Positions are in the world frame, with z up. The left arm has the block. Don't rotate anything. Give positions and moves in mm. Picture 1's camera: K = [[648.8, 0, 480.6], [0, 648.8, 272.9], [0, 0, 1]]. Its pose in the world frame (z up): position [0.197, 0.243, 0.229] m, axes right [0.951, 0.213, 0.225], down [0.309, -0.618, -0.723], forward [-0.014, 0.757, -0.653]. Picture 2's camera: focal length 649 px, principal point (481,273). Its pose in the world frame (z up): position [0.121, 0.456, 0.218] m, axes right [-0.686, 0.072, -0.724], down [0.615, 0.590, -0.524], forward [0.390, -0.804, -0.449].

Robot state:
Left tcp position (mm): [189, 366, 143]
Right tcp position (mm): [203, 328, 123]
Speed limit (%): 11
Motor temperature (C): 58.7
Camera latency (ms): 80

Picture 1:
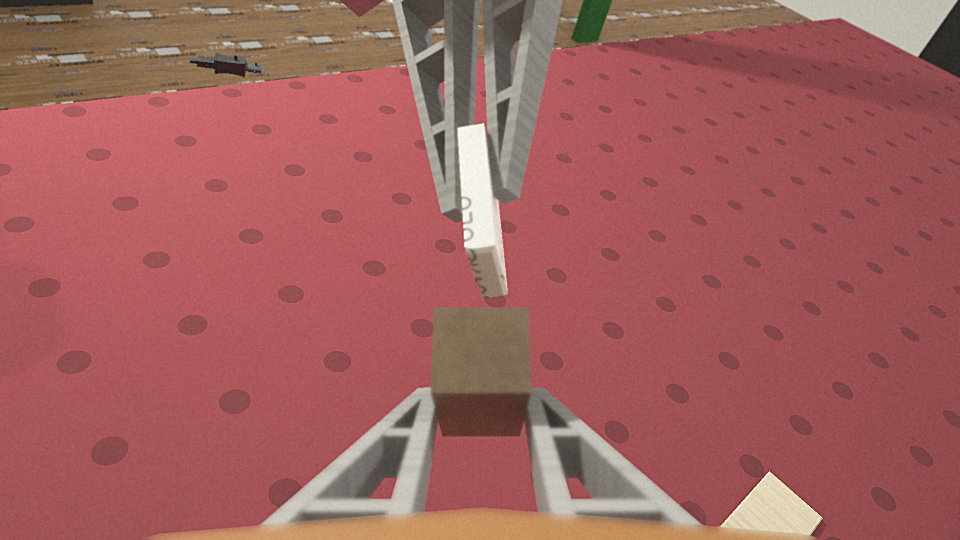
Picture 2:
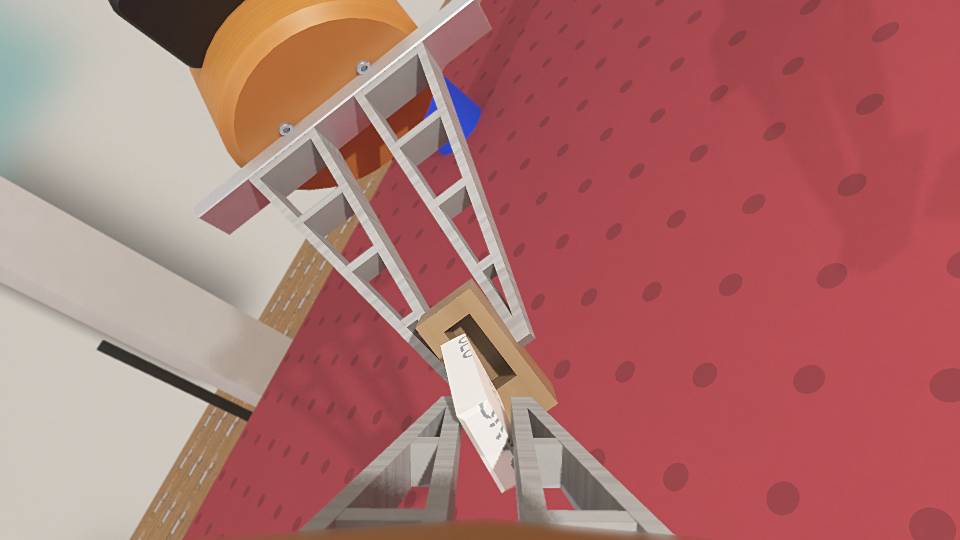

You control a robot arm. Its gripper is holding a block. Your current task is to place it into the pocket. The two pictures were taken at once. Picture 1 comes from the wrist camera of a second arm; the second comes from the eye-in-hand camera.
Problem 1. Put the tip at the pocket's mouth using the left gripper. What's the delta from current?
[2, -11, -6]

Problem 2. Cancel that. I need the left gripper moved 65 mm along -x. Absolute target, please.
[124, 366, 143]

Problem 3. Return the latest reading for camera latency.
80 ms
